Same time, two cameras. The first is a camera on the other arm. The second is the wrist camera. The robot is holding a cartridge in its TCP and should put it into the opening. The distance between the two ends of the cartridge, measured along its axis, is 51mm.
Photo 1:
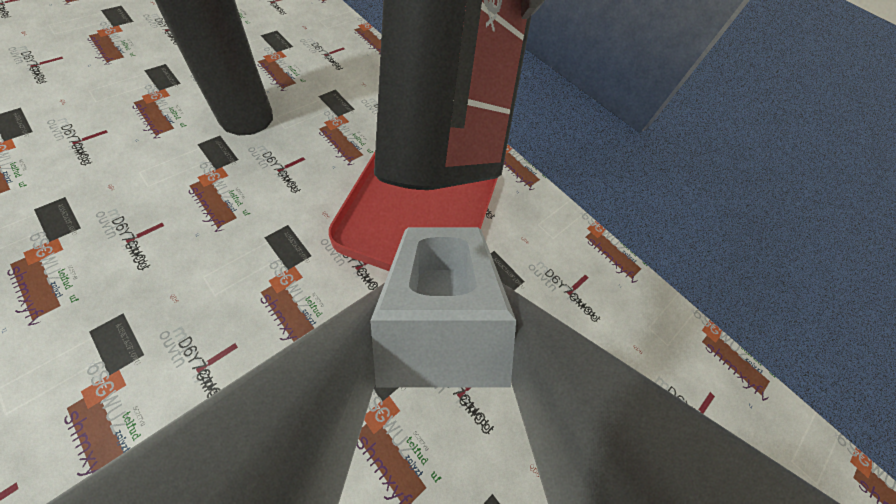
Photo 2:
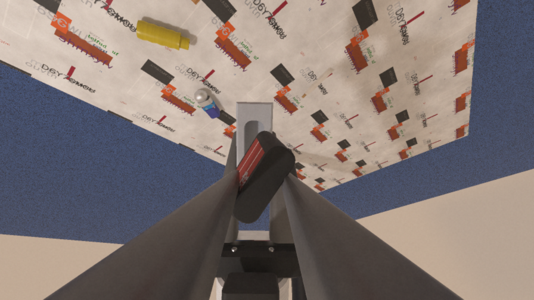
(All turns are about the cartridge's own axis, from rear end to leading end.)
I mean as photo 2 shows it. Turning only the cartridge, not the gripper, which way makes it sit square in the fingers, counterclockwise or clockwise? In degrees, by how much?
counterclockwise, 32 degrees

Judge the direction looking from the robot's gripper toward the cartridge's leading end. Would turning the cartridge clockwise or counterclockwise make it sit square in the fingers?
counterclockwise

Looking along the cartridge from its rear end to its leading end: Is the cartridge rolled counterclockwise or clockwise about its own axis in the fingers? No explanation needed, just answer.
clockwise

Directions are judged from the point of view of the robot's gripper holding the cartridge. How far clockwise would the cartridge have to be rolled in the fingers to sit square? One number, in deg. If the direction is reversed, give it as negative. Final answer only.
-32
